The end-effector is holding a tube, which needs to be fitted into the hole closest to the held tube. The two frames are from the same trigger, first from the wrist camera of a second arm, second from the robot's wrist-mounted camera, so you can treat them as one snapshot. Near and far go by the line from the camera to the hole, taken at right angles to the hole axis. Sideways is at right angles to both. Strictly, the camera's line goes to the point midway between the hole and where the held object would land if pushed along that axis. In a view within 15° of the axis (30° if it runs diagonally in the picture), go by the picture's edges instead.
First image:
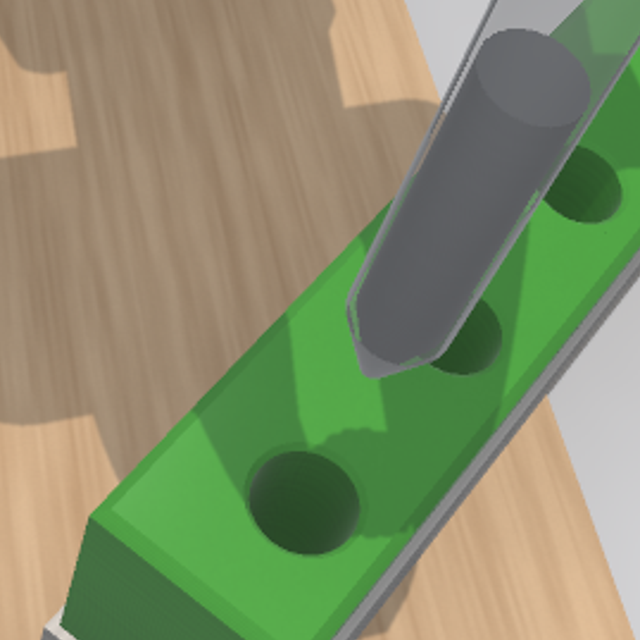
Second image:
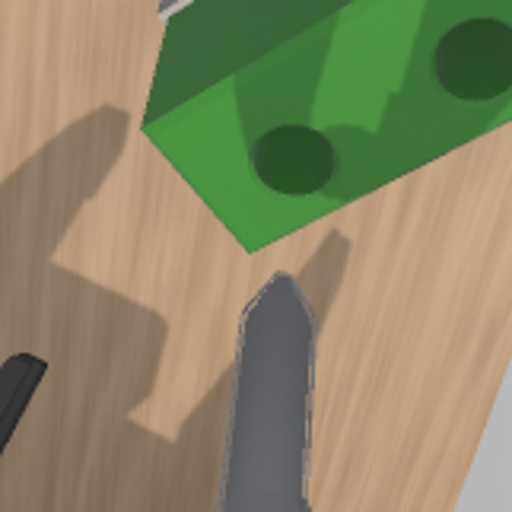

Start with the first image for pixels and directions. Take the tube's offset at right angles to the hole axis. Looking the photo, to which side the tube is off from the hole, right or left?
Left
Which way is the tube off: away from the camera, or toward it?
away
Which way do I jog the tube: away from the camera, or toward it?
toward
